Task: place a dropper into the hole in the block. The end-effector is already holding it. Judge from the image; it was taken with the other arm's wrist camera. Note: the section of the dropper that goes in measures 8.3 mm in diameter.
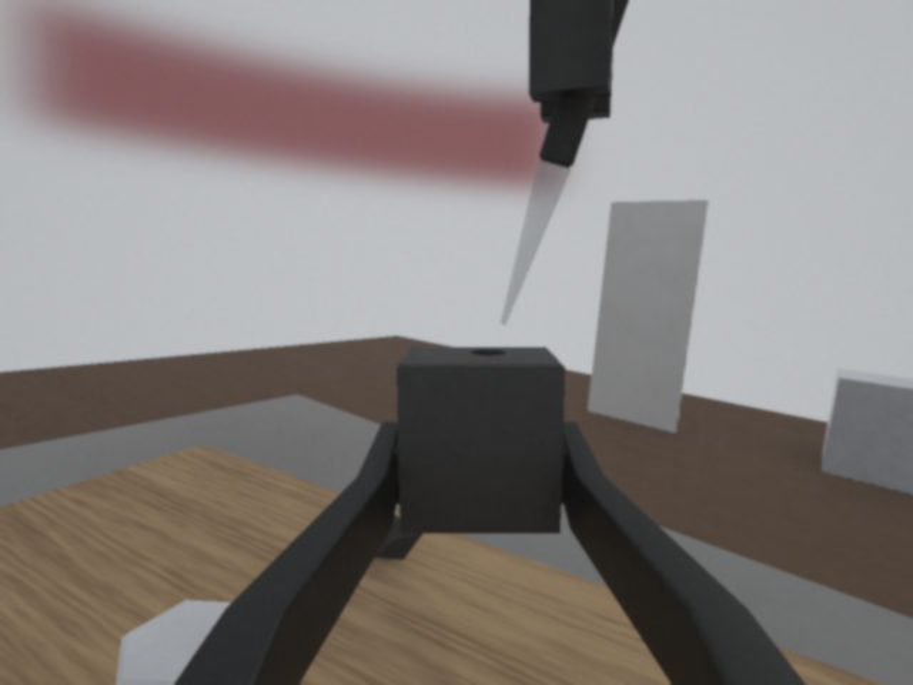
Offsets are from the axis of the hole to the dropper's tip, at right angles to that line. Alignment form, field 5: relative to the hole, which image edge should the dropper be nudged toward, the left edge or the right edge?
Left edge
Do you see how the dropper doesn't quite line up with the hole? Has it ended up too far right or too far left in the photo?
It's ended up too far right.
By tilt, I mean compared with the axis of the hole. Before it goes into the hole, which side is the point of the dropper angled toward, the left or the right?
It's angled toward the left.
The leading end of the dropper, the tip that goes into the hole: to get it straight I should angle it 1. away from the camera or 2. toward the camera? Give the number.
2
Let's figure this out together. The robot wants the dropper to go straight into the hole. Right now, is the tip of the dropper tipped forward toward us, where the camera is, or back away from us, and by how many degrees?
Back away from us, 11 degrees.
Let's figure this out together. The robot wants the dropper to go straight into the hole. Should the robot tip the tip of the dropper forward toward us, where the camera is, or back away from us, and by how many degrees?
Forward toward us, 11 degrees.
